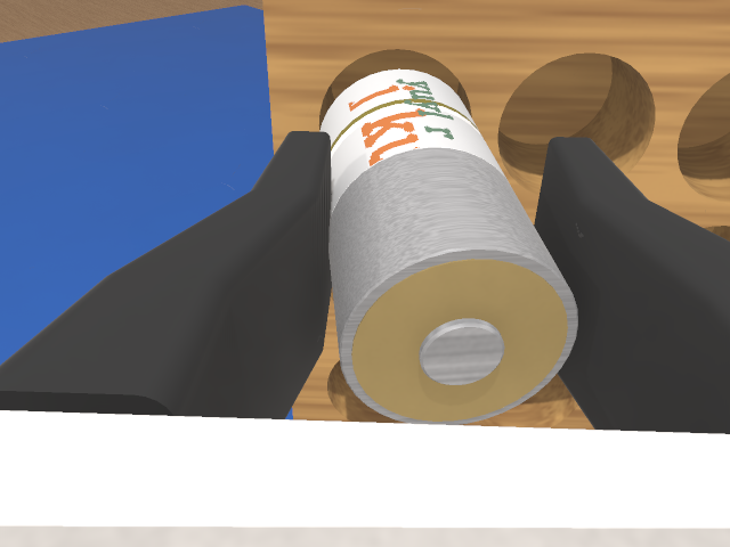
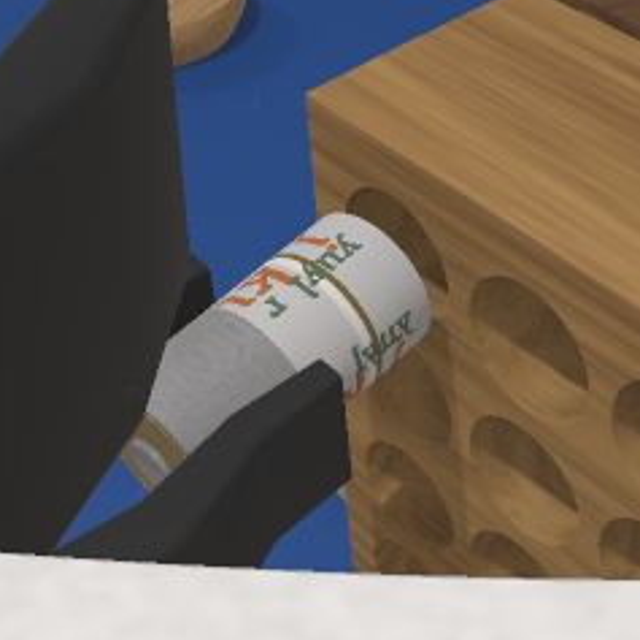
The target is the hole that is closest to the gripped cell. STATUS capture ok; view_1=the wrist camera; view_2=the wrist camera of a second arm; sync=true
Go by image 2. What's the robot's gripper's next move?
Swing the gripped cell's back end 8 degrees toward the top of the picture and 3 degrees further from the camera, pivoting on its tip. Shift the gripped cell 0.8 mm toward the top of the picture and 0.8 mm nearer to the camera. Then slide it straight in.
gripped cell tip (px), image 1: [395, 144]
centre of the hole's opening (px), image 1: [395, 127]
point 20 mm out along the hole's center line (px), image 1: [395, 176]
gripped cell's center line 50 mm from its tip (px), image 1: [460, 348]
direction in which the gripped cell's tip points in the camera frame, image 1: [-0.10, -0.60, 0.80]
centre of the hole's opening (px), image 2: [395, 258]
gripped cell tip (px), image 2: [372, 277]
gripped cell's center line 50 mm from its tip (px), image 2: [155, 462]
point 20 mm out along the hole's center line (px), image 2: [302, 314]
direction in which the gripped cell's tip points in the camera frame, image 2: [0.64, -0.55, 0.54]
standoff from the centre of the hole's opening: 5.2 mm
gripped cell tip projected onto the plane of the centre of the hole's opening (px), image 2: [395, 263]
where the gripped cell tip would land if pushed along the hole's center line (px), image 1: [395, 133]
